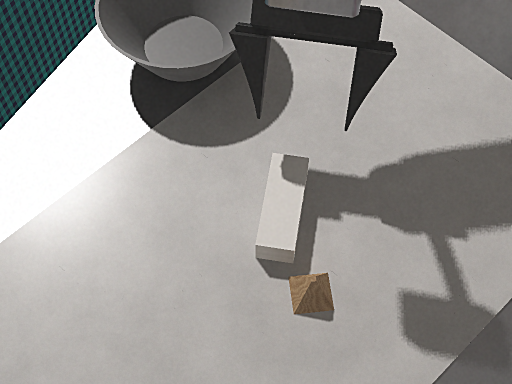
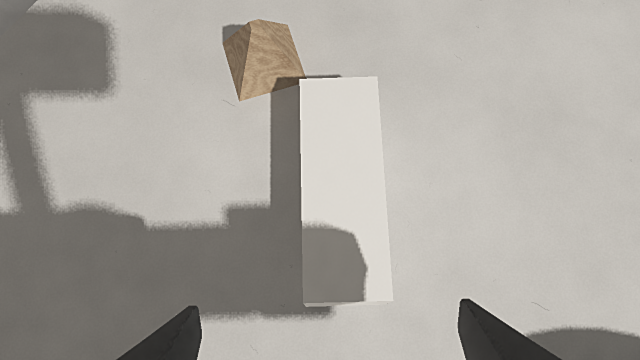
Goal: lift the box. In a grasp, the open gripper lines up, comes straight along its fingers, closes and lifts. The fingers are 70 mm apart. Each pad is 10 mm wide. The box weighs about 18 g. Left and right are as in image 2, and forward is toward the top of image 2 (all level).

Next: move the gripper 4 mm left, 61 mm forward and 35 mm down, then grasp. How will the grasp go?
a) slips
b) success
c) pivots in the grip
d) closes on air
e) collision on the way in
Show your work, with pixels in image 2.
Open fingertips: [225, 155] and [410, 150]
Their height above the table: 31 mm
Way in: clear.
Between the pads: nothing. They close 4 mm short of it.
Answer: d
